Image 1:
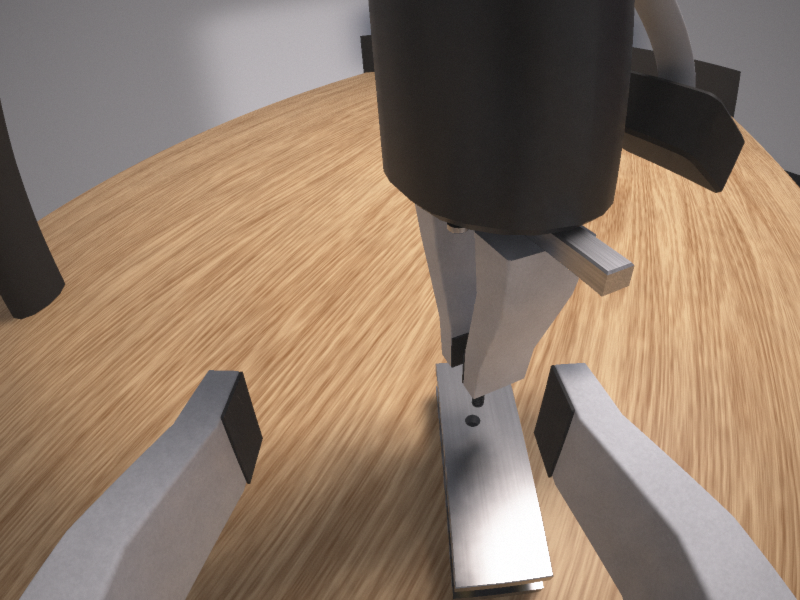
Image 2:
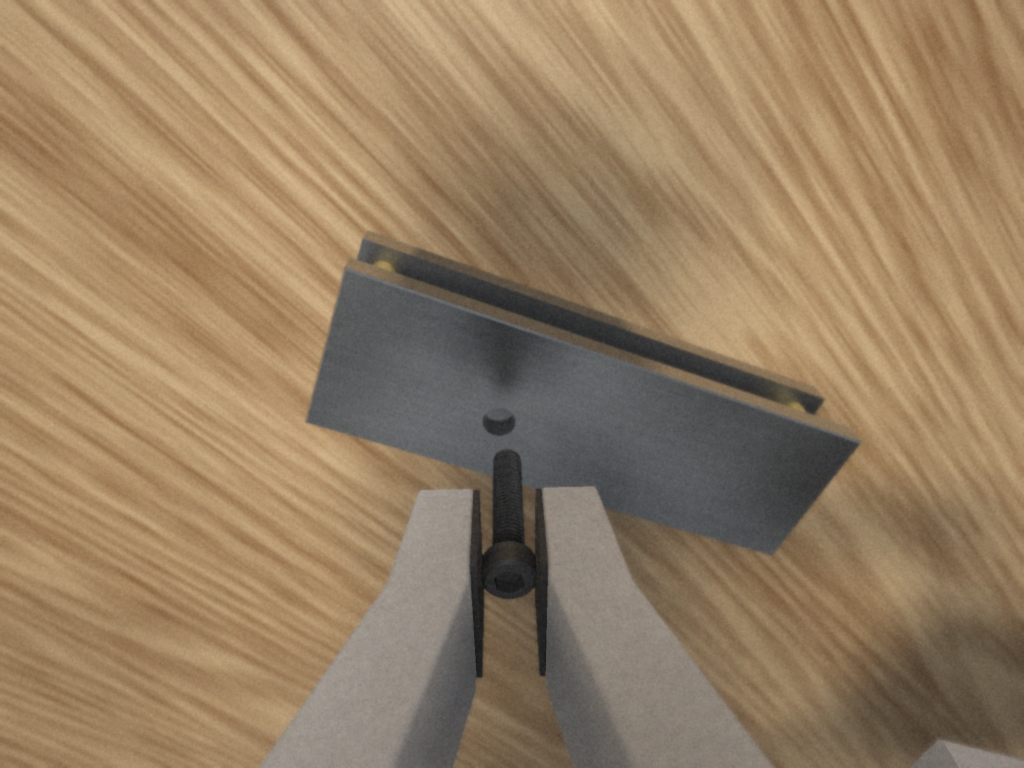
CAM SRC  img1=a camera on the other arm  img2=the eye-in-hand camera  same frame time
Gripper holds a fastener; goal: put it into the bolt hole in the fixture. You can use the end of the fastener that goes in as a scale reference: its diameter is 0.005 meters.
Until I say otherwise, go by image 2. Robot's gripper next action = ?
Shift the fastener 1.4 mm to the left and 0.7 mm further from the camera. Then push it straight in.
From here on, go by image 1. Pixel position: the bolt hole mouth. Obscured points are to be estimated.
(472,420)
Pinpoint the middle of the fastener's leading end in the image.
(477,403)
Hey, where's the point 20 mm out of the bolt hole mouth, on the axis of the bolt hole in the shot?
(475,390)
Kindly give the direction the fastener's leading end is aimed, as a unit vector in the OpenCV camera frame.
[0.07, 0.79, 0.61]
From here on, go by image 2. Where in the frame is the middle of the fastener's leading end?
(506,459)
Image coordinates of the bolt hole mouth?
(499,422)
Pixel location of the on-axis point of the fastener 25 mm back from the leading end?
(509,566)
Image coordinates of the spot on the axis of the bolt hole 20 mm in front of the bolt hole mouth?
(499,488)
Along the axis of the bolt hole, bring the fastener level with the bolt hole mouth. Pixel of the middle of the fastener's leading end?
(506,419)
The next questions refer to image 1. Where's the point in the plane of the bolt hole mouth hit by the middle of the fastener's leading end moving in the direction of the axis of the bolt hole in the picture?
(475,422)
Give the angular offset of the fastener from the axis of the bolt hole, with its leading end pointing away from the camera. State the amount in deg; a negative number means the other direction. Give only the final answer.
0
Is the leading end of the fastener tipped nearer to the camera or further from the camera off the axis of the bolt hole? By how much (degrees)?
0°
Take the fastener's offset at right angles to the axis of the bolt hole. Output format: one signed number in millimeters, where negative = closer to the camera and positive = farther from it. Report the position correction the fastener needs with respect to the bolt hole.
0.8
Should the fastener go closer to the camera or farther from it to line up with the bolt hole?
Farther
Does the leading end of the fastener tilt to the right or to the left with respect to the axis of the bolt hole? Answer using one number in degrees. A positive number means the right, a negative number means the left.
0
